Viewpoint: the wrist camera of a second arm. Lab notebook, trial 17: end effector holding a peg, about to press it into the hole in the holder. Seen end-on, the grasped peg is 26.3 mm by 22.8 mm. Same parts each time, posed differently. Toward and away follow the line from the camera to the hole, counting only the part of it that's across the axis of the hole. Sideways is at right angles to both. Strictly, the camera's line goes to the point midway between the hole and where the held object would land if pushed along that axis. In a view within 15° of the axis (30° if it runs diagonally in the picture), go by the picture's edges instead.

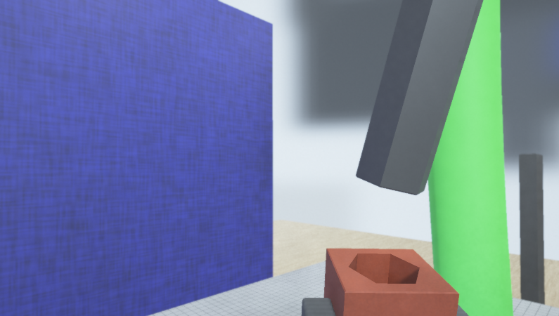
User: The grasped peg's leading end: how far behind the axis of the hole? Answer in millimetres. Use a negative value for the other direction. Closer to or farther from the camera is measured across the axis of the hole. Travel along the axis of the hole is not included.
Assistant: 8.5
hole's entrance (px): (384, 267)
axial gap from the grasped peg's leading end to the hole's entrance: 29.5 mm

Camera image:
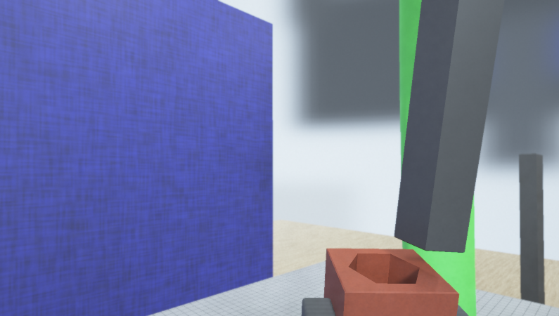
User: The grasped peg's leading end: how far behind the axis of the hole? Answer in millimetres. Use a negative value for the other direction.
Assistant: 8.4
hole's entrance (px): (384, 267)
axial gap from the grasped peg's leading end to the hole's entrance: 10.5 mm

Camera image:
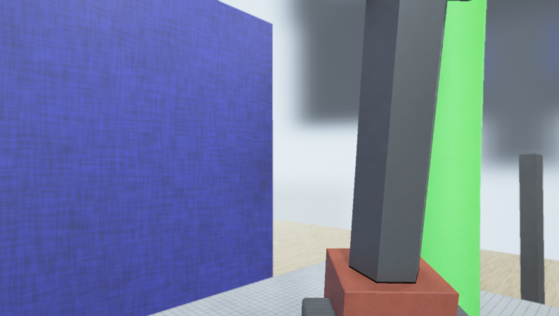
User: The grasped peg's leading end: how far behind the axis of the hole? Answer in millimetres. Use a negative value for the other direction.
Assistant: 0.0
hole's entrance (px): (384, 267)
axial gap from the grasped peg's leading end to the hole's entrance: 0.1 mm

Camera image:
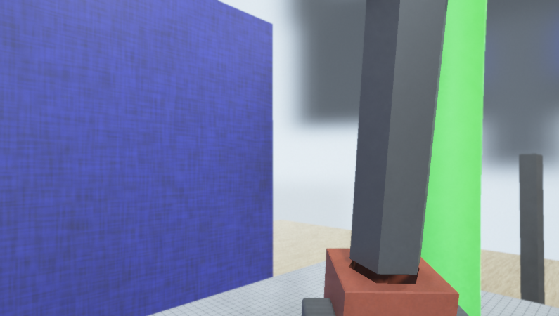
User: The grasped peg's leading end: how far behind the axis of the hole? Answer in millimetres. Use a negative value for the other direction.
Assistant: 0.0
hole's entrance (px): (384, 267)
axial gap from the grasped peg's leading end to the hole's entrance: 2.8 mm

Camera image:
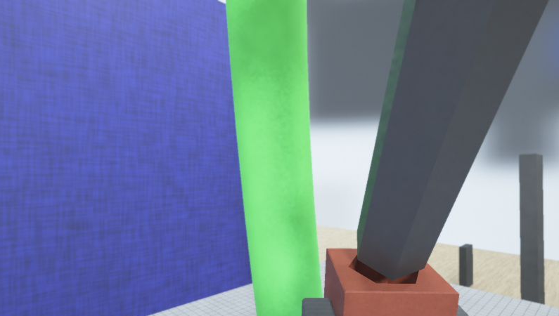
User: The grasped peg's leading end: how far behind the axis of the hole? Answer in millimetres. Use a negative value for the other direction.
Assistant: 1.8
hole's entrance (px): (384, 267)
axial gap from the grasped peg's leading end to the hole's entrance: 6.4 mm

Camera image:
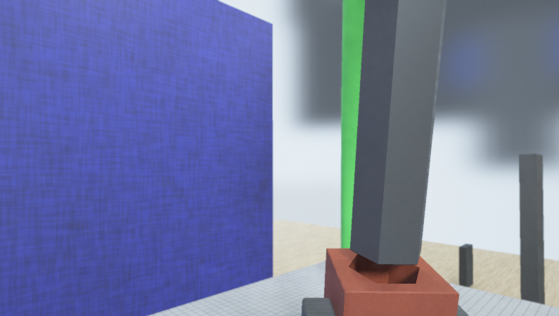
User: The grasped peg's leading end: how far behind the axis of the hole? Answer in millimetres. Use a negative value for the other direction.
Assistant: 0.0
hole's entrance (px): (384, 267)
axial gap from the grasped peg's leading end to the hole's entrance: 6.3 mm

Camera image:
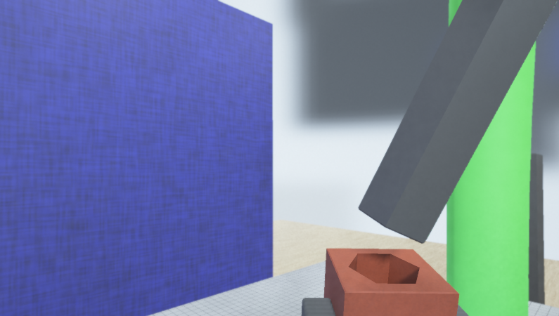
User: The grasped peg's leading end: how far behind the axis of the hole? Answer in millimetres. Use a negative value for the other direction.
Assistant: -5.4
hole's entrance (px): (384, 267)
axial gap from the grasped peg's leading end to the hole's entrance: 18.7 mm
